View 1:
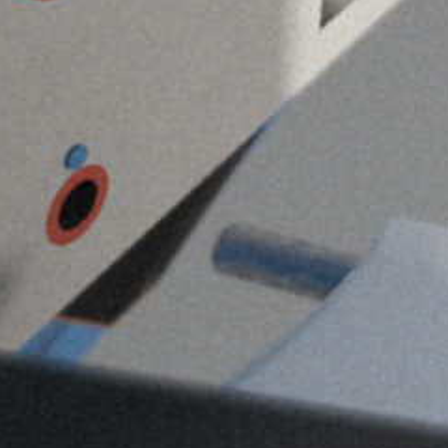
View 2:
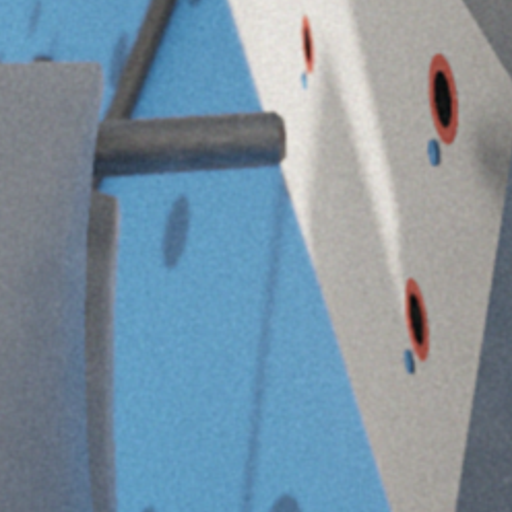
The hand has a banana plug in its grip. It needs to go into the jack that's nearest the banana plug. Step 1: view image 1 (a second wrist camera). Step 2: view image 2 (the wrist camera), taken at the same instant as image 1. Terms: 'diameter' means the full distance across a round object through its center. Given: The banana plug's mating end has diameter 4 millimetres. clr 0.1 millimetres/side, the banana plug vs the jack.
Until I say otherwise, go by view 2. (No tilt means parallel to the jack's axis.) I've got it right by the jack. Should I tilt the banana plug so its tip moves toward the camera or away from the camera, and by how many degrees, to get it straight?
Tip away from the camera, 5°
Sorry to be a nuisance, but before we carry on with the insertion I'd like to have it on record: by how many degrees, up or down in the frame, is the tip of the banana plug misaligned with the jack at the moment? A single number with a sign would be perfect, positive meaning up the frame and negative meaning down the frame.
-2°
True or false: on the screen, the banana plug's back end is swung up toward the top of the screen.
True
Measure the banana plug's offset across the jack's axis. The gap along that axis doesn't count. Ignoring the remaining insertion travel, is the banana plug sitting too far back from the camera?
Yes.
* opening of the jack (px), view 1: [77, 204]
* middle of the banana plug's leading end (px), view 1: [220, 245]
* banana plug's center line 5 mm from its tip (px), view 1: [286, 263]
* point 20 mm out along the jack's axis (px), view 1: [325, 299]
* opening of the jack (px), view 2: [443, 98]
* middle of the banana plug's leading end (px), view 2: [285, 137]
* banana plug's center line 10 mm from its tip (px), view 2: [143, 146]
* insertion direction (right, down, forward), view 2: [0.98, -0.08, 0.19]
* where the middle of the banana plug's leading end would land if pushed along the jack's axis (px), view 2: [441, 121]
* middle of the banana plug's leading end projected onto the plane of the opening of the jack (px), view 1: [73, 189]
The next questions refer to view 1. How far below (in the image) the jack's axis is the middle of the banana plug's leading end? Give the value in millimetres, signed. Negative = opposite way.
-0.9
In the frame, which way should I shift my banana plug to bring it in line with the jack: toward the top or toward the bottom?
bottom
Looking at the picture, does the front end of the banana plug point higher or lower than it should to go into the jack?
lower
